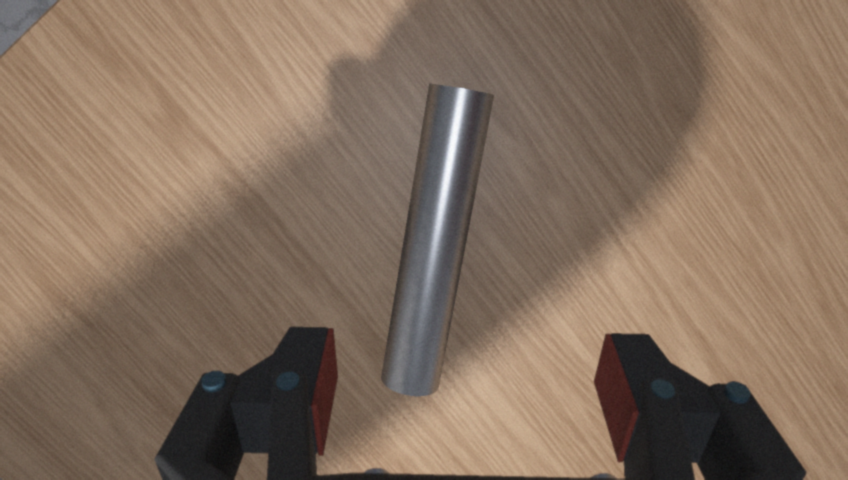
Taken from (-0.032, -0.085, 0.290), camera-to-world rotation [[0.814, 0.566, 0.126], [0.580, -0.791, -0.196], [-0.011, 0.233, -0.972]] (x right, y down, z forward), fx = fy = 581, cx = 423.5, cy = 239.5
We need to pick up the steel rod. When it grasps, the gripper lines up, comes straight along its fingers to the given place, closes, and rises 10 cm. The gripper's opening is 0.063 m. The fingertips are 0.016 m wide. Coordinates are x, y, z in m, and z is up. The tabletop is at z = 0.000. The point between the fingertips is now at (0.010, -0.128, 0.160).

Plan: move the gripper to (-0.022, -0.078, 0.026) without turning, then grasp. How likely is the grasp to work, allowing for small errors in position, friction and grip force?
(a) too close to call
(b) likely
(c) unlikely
c

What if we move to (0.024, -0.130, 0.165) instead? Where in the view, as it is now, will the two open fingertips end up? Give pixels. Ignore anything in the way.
(378, 399) and (646, 404)

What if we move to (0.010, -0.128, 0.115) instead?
(359, 291) and (558, 295)

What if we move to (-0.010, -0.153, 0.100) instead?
(277, 302) and (459, 305)

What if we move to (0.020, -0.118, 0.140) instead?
(399, 315) and (630, 319)
